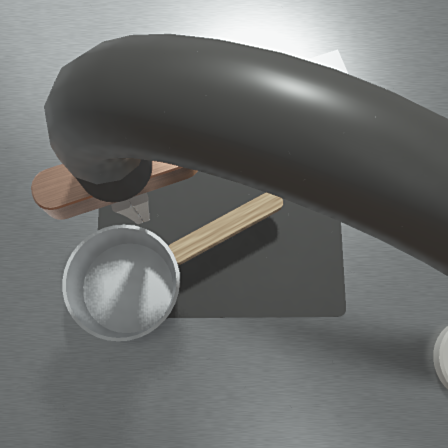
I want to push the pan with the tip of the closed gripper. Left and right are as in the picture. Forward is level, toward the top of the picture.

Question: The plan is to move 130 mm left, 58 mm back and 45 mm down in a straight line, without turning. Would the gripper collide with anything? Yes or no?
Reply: Yes
